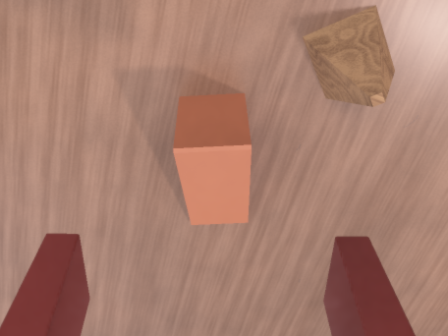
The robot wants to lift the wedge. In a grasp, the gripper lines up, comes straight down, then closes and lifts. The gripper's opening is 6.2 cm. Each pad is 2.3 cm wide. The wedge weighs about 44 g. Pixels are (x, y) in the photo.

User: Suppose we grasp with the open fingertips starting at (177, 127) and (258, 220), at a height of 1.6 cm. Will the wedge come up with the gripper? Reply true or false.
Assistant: false
